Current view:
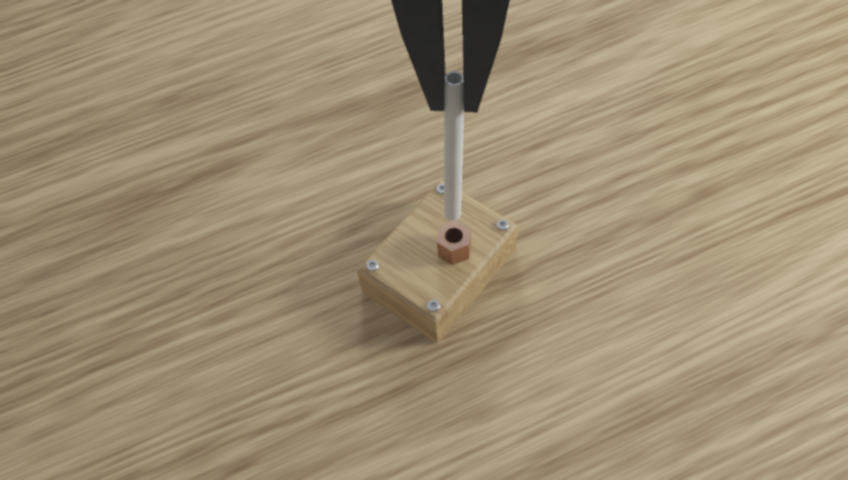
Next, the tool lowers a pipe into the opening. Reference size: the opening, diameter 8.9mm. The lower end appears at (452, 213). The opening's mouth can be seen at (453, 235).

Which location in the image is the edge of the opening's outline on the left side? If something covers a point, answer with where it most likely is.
(444, 235)
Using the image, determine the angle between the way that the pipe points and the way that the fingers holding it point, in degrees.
2
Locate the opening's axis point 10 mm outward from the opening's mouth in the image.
(453, 223)
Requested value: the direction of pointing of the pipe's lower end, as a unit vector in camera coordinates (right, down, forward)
[0.02, 0.53, 0.85]
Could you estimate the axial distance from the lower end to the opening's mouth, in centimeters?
1.03
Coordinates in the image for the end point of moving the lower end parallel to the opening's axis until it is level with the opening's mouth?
(453, 225)
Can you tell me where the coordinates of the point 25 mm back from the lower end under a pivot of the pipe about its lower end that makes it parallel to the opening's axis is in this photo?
(451, 182)
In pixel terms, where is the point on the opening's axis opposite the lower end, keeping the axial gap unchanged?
(453, 223)
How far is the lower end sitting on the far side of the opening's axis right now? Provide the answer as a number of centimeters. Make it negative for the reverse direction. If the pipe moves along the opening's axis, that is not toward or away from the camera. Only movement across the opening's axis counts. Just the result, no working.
+0.54
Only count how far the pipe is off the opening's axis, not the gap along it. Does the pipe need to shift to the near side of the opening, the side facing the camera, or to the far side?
near
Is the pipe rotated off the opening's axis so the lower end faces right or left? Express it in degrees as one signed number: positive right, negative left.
-2
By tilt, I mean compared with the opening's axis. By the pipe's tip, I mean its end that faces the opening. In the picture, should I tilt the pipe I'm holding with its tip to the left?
No
